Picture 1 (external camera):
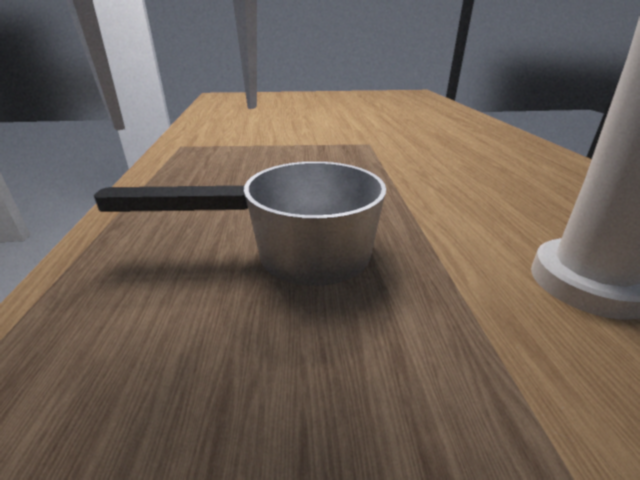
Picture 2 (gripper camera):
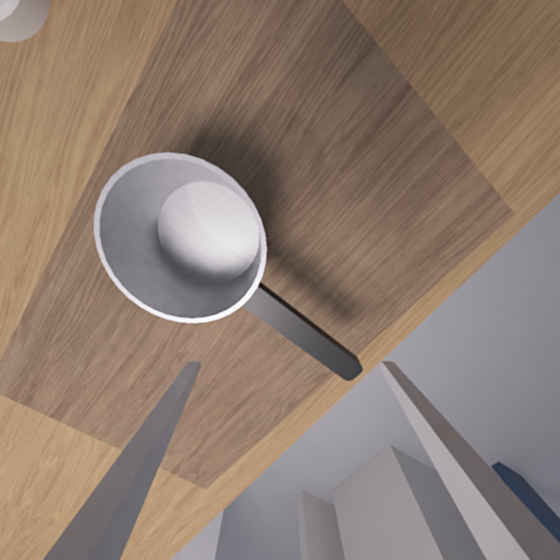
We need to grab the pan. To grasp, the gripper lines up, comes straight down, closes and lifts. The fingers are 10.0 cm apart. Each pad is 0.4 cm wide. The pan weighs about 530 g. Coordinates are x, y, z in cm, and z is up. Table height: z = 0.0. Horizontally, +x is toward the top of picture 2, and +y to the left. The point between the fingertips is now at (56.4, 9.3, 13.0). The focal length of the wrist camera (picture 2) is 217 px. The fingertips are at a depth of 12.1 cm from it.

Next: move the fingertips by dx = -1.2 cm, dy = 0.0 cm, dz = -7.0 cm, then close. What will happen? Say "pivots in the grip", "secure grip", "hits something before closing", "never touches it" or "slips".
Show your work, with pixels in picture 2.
Open fingertips: (229, 319) and (342, 319)
Their height above the table: 6.0 cm
Way in: clear.
The fingers overlap it by 0.6 cm from their tips.
Width at the pads: 4.0 cm
Once gripped, the pads press on it about 30° from head-on.
Weight: about 530 g
Center of mass: (208, 245), 9.2 cm horizontally from the middle of where it's gripped
That's more twist than the pads can resist.
Answer: pivots in the grip
